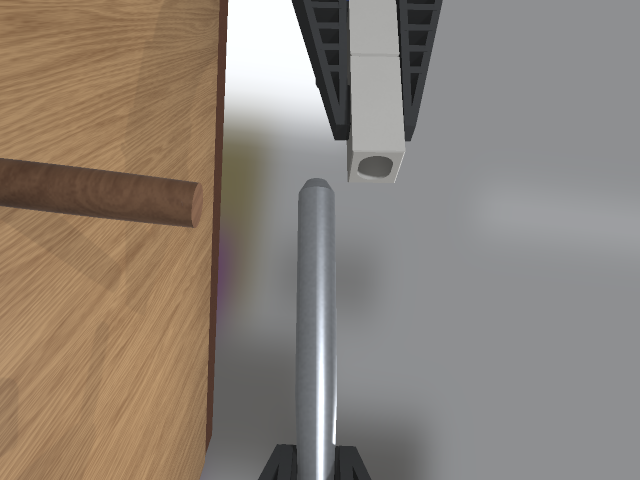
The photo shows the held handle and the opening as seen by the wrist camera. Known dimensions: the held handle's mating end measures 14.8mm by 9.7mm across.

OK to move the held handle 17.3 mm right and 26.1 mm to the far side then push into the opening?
Yes. It's already straight, so go ahead.

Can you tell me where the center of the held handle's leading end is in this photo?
(316, 185)

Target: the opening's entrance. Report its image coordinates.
(374, 168)

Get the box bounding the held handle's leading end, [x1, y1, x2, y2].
[305, 178, 327, 192]

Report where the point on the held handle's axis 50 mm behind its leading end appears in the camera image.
(316, 373)

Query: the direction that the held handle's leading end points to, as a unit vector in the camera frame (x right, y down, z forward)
[0.00, -0.93, 0.36]

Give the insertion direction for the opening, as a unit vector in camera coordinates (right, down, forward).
[0.00, -0.93, 0.36]
